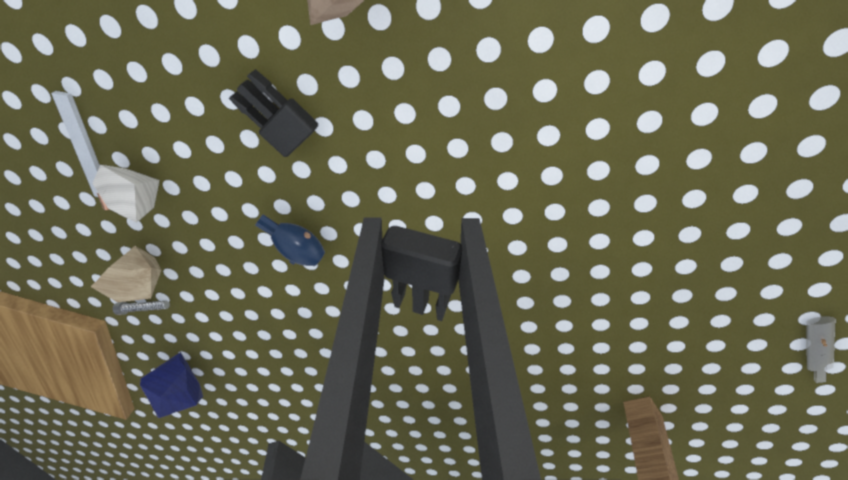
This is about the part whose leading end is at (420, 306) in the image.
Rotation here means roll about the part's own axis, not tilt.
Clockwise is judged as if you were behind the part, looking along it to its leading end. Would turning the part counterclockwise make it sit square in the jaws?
yes

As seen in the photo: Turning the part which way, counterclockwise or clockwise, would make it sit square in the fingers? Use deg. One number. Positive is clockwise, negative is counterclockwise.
-18.6

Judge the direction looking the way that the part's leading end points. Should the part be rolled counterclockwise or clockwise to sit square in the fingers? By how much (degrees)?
counterclockwise, 18.6°
